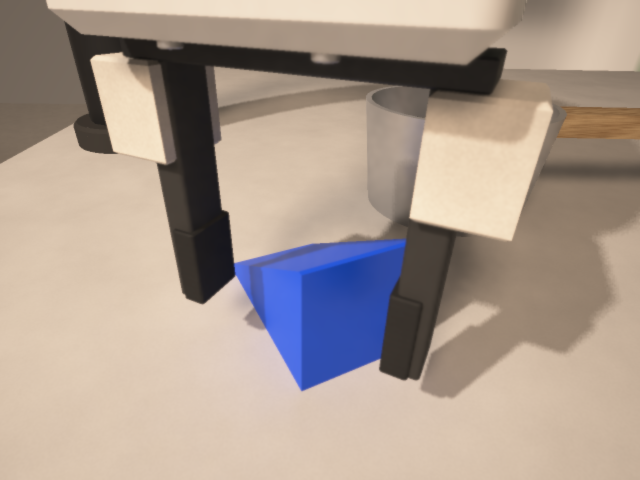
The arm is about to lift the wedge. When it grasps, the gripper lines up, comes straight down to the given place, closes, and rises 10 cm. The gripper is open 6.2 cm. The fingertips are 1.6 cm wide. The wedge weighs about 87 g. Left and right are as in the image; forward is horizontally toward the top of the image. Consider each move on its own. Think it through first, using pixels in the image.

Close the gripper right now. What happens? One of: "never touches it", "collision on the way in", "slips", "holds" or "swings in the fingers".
Open fingertips: [221, 290] and [387, 349]
Their height above the table: 2.6 cm
Way in: clear.
The fingers overlap it by 2.4 cm from their tips.
They meet a corner or a slope.
That's too steep for friction to hold.
Answer: slips

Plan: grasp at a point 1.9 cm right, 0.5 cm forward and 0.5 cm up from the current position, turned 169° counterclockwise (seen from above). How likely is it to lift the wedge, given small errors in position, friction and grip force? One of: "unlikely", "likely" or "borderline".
Open fingertips: [285, 264] and [444, 340]
Their height above the table: 3.1 cm
Way in: a finger hits the wedge at [268, 268].
Answer: unlikely

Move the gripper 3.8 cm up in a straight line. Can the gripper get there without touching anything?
Path of the gripper's tip: [297, 317] to [296, 214]
Height above the table: 2.6 cm to 6.4 cm
Nothing is in the way.
Answer: Yes
